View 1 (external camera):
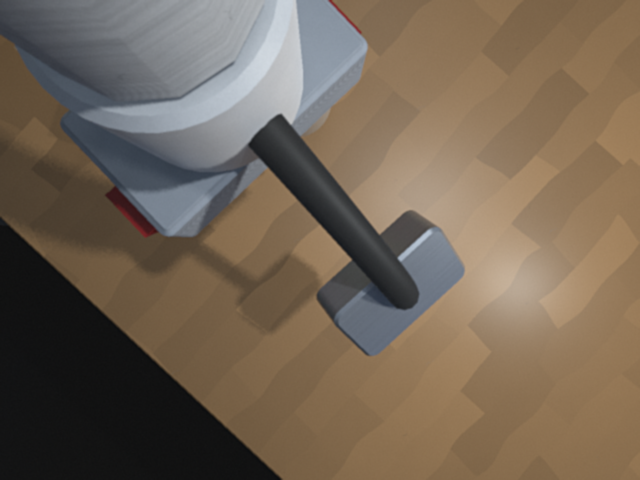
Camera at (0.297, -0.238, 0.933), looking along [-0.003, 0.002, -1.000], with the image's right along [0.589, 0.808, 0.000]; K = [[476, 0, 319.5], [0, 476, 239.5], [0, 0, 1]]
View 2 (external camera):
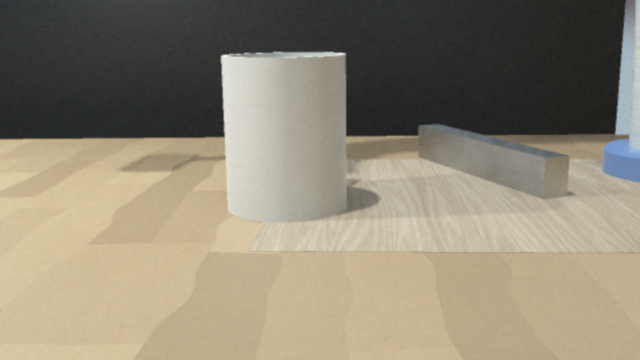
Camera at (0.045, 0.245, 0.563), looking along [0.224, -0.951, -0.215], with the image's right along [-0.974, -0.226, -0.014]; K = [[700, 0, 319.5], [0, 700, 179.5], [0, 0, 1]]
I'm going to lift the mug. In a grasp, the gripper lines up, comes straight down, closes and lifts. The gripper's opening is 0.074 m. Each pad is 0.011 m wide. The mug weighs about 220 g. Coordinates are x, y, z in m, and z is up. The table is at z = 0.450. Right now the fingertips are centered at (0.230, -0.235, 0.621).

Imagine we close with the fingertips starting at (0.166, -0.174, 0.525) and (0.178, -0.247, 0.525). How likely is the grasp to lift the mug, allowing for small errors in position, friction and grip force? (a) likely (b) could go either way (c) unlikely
a
